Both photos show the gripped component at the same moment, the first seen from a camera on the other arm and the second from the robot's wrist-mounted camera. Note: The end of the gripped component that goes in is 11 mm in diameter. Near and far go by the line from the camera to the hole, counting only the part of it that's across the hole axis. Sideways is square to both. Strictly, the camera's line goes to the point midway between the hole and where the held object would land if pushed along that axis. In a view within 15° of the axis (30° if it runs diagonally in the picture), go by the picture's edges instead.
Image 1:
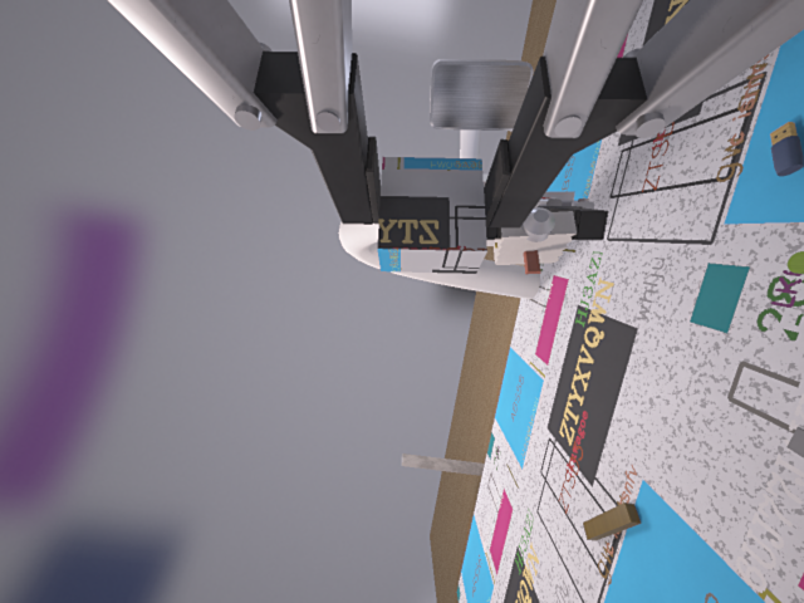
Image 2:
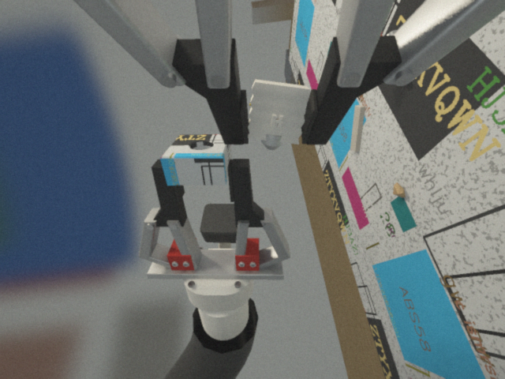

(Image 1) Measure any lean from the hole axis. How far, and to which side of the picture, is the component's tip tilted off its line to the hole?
7° to the left
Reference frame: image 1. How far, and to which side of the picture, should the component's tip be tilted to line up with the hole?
7° to the right
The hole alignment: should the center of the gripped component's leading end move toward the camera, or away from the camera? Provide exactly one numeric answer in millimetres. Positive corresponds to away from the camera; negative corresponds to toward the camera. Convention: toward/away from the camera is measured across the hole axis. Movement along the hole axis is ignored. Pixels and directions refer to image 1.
-19.4
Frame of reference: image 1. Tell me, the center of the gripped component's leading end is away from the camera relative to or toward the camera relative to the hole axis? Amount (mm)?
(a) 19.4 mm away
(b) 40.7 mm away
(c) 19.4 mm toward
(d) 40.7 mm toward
a
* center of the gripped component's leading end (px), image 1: (541, 215)
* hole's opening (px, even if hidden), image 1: (434, 228)
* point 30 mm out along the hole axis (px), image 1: (428, 266)
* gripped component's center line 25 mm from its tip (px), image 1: (526, 250)
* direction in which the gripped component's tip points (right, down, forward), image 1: [-0.13, -0.33, -0.94]
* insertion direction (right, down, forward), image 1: [0.00, -0.33, -0.94]
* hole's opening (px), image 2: (201, 144)
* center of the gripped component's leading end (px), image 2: (270, 148)
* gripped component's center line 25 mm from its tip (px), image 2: (279, 95)
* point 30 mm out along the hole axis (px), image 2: (192, 82)
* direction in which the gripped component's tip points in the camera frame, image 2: [-0.11, 0.82, 0.55]
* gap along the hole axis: 0.4 mm
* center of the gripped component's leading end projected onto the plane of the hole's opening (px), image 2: (270, 148)
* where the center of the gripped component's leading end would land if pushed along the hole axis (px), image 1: (541, 215)
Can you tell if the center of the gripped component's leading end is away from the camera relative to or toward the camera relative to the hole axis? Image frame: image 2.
toward
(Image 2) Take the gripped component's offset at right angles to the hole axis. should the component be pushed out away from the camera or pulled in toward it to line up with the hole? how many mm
pushed out away from the camera, 9.8 mm
